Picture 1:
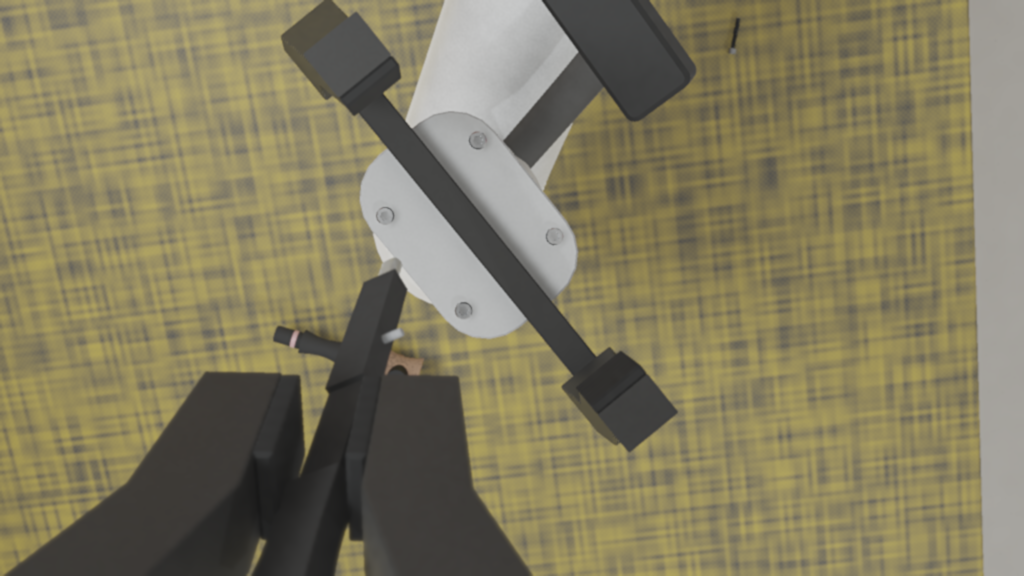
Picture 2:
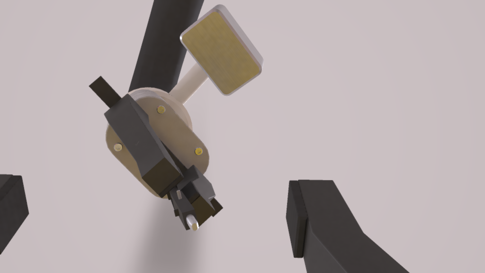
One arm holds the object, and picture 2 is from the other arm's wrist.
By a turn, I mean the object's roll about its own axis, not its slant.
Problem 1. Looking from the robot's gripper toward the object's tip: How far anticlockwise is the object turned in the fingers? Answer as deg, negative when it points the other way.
28
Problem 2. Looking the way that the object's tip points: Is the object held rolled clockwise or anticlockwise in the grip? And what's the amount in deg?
28° anticlockwise
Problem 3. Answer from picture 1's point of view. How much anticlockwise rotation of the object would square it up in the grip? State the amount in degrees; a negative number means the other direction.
-28
